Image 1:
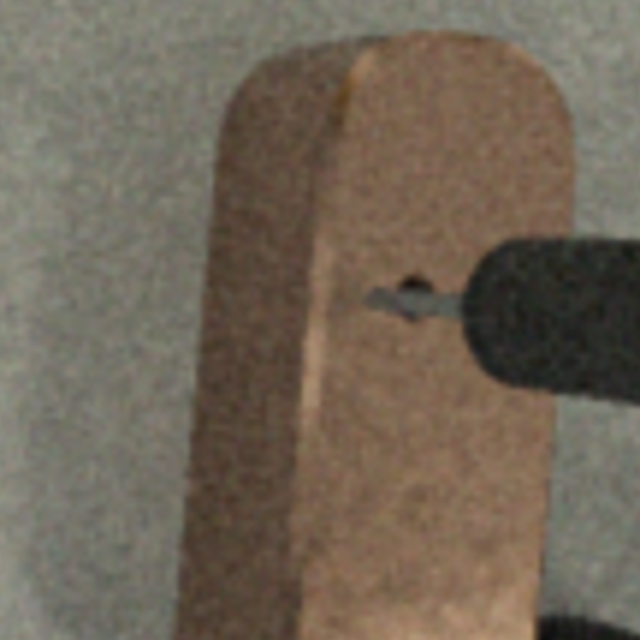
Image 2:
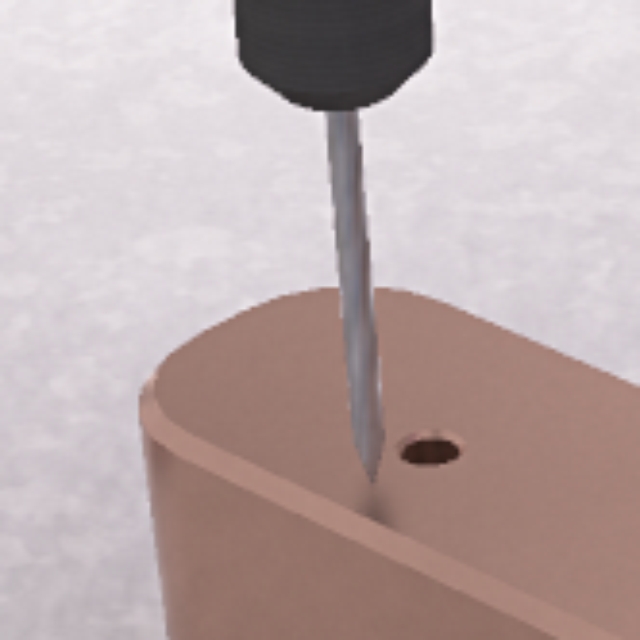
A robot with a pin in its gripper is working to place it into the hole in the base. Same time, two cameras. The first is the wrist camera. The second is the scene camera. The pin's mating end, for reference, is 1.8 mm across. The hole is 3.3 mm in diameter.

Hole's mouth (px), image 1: (418, 298)
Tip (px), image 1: (360, 298)
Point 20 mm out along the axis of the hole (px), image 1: (544, 309)
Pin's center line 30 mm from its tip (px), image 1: (557, 314)
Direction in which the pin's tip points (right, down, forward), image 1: [-0.42, 0.00, 0.91]
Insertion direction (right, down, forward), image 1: [-0.41, 0.00, 0.91]
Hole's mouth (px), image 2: (430, 447)
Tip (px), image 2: (372, 482)
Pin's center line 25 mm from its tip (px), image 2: (338, 68)
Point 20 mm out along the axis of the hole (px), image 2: (404, 125)
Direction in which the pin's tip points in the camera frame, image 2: [0.02, 0.78, 0.62]
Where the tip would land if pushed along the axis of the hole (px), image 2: (372, 484)
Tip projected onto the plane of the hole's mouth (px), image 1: (359, 298)
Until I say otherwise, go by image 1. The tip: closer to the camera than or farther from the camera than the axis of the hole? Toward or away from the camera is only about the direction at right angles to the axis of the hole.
Closer
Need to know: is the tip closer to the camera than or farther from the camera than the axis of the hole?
Closer
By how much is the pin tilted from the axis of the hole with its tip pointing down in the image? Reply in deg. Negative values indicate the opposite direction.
0.1
